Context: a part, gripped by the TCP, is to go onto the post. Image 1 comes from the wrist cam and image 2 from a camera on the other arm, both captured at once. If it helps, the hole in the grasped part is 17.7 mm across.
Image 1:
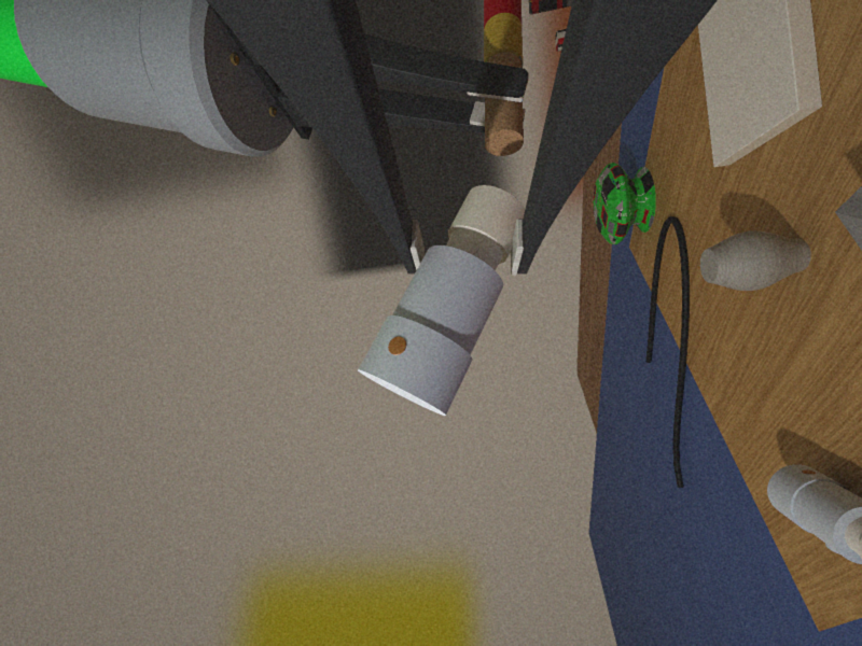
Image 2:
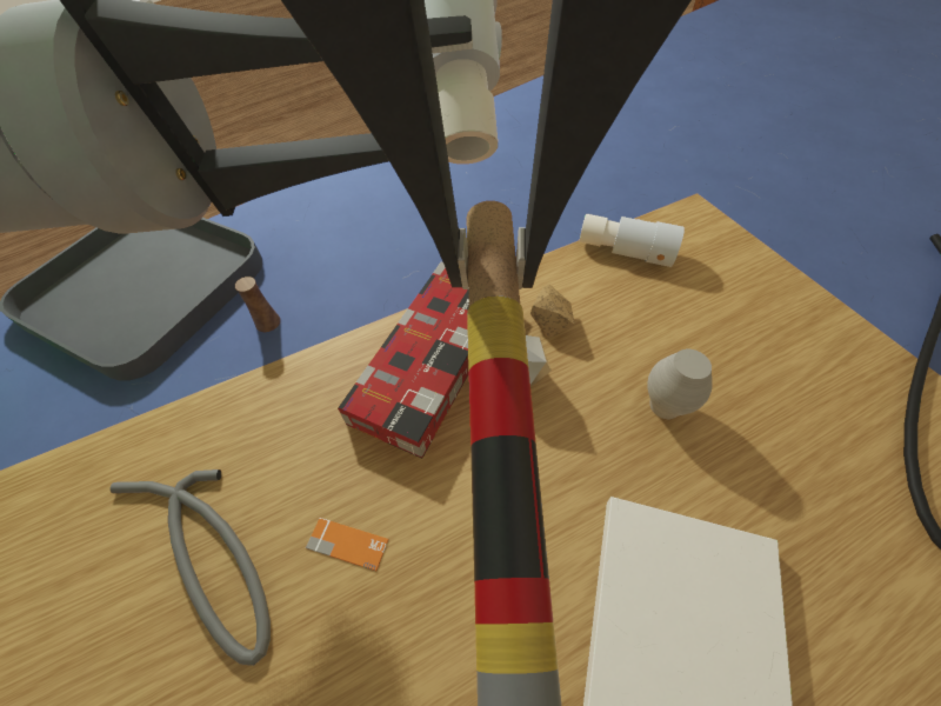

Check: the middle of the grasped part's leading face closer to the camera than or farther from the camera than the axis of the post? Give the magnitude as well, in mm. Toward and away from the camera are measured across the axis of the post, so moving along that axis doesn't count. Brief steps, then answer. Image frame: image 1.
Image 1: leading end at (497, 206), post at (504, 143)
Image 2: leading end at (467, 148), post at (489, 218)
Let g be the gap along the axis, d the offset away from image 1's camera, and s the offset to the right in image 1
s ≈ -2.9 mm
In image 1 it looks 22.4 mm out along the axis: 0.78 g + 0.63 d + 0.01 s = 22.4
In image 2 it looks -6.9 mm across the axis (right is positive): 1.0 d - 0.05 s = -6.9
Solving: g = 34.4 mm, d = -7.0 mm
So: 7.0 mm closer
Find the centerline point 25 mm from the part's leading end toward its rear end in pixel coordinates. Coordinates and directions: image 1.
(469, 260)
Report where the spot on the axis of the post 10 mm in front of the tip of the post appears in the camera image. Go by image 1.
(504, 163)
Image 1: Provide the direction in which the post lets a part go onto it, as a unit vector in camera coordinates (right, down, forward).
[0.04, -0.96, 0.28]
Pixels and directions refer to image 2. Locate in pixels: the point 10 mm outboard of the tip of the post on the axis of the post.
(488, 198)
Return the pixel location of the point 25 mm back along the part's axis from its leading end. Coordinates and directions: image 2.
(461, 88)
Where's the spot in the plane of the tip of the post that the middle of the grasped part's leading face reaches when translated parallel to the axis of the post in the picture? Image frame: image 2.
(469, 212)
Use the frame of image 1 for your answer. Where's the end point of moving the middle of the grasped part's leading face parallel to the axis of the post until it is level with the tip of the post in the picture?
(496, 132)
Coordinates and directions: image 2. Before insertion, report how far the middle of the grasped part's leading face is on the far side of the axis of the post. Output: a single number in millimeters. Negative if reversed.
-3.1
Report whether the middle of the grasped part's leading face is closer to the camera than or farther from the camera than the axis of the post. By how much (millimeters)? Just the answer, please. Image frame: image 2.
3.1 mm closer
